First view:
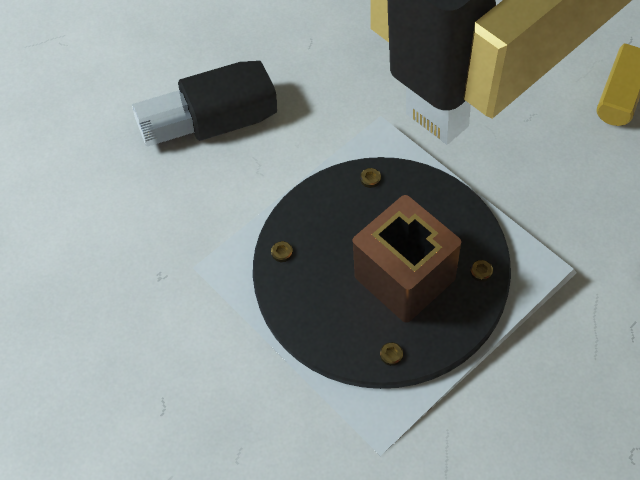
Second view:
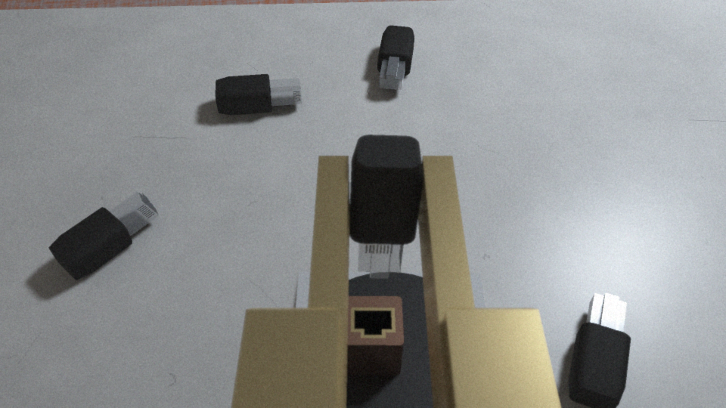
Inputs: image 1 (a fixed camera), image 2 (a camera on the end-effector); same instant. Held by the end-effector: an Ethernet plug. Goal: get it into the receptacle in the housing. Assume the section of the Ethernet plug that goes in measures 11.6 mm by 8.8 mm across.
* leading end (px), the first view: (437, 120)
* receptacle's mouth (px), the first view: (406, 240)
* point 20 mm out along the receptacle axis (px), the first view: (408, 197)
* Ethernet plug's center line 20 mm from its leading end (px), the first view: (439, 56)
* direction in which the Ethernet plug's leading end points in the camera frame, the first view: [0.09, 0.49, 0.86]
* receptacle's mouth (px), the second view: (372, 319)
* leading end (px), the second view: (378, 263)
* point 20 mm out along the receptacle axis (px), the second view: (374, 283)
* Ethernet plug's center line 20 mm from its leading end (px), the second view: (383, 212)
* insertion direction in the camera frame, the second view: [-0.01, 0.70, 0.71]
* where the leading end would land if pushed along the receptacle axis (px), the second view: (375, 341)
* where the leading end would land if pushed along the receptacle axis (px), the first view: (428, 218)
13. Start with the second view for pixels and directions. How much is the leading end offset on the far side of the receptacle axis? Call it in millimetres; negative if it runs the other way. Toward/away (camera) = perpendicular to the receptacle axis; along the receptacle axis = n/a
-8.2
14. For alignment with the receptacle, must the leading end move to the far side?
yes
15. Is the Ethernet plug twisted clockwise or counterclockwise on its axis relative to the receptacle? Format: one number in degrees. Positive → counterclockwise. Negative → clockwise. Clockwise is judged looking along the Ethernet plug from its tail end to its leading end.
0.0
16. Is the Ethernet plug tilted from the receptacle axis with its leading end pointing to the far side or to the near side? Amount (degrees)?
near side, 1.4°
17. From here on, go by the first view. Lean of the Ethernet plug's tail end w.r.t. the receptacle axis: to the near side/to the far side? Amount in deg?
0.0°
